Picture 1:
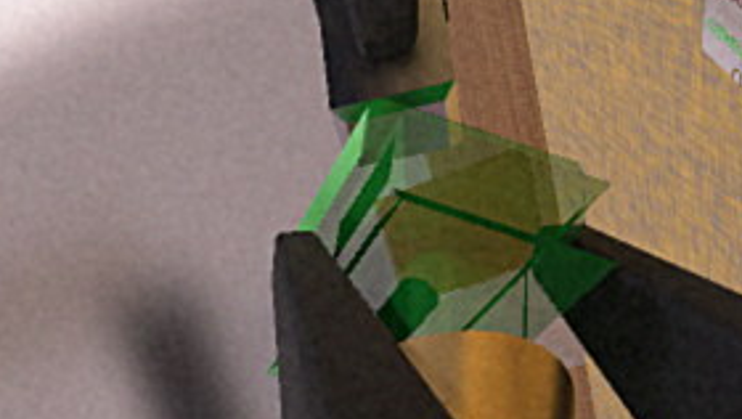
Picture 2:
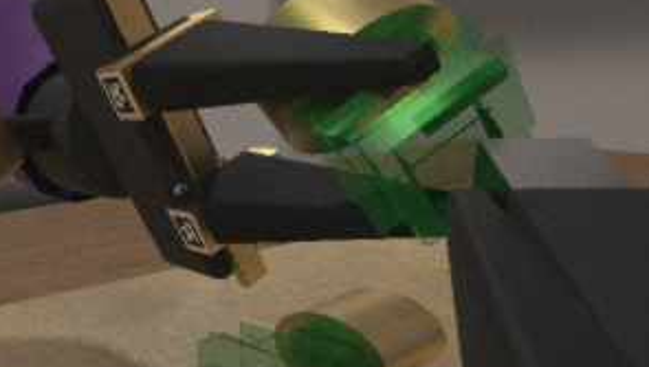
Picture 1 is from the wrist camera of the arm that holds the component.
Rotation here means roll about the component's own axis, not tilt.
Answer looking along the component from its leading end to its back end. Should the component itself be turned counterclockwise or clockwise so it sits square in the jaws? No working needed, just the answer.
Clockwise
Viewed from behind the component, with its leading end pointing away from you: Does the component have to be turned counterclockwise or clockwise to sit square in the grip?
Counterclockwise
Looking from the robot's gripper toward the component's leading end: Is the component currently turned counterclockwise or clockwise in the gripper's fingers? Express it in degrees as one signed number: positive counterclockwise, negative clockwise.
-12.9
